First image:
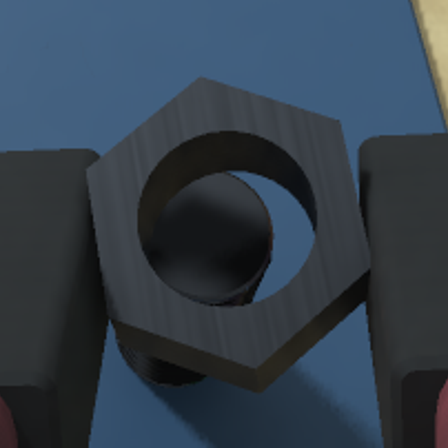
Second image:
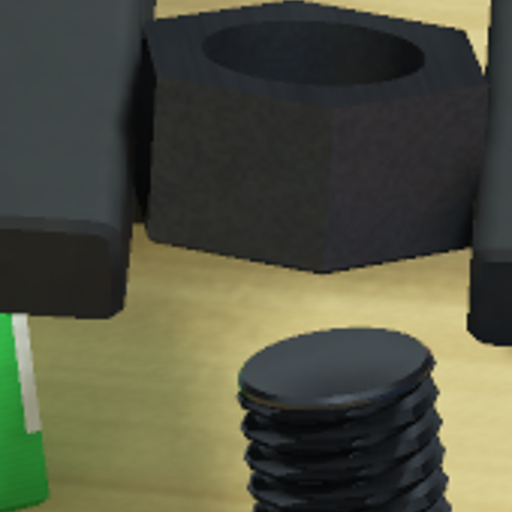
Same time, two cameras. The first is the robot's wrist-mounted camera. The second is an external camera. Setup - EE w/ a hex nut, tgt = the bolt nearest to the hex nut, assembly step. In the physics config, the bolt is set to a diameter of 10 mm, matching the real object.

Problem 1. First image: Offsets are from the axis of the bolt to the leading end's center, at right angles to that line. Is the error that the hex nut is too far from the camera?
No

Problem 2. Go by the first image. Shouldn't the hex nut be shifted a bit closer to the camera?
No

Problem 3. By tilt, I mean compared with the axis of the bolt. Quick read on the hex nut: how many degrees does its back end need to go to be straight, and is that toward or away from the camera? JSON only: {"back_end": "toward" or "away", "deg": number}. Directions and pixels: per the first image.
{"back_end": "away", "deg": 6}

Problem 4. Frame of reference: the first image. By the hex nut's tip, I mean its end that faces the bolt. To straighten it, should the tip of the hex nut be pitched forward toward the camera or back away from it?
The tip should be pitched forward toward the camera.

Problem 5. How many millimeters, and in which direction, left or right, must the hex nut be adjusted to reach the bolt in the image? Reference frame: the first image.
2.2 mm, left

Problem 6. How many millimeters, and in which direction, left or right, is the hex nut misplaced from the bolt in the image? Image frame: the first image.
2.2 mm, right

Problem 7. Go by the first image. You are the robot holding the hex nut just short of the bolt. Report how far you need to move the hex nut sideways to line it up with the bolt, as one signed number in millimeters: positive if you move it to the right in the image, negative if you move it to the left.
-2.2 mm

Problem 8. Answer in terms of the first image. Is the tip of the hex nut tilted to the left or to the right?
The tip is tilted to the right.

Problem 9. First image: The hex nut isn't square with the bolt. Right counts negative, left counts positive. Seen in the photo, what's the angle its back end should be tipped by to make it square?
-8°

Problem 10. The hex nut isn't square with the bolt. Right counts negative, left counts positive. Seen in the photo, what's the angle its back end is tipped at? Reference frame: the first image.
8°
